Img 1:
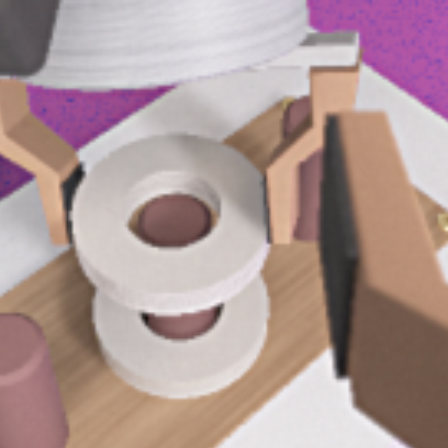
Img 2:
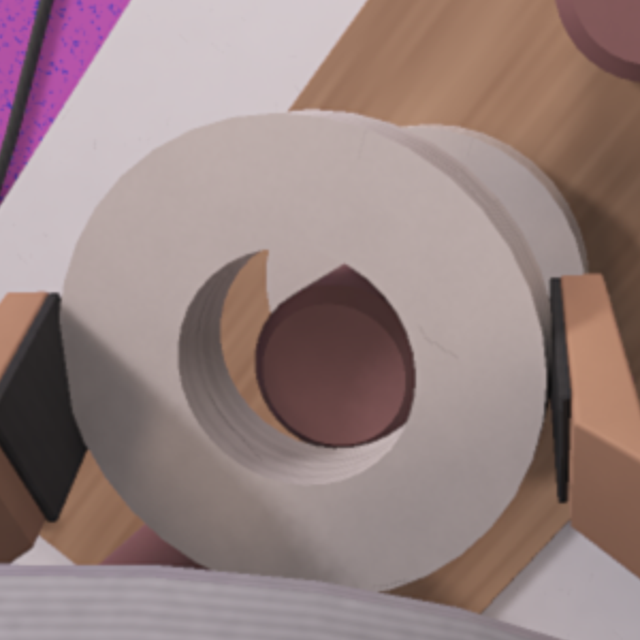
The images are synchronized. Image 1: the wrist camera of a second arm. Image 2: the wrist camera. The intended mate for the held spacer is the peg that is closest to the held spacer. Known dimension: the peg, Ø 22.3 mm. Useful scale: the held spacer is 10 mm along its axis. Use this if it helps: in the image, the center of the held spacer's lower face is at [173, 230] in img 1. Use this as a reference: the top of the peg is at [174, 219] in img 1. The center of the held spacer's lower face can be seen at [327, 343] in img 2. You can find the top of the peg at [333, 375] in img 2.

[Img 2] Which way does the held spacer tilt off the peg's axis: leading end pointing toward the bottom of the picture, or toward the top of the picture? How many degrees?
0°
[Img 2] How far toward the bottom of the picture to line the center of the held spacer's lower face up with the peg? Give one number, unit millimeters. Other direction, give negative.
+4.2
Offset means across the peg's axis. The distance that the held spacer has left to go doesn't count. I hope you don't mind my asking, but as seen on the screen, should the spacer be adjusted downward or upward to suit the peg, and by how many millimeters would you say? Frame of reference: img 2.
Downward, 4.2 mm
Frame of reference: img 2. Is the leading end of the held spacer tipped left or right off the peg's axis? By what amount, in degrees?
0°
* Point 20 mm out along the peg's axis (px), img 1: [171, 175]
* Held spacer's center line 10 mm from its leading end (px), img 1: [172, 209]
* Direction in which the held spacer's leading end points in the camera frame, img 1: [0.00, 0.68, 0.74]
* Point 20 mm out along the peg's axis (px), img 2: [266, 438]
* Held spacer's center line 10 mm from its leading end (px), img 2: [296, 368]
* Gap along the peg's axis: 0.2 mm
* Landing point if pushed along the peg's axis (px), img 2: [328, 342]
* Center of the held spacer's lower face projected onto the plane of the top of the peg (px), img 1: [173, 231]
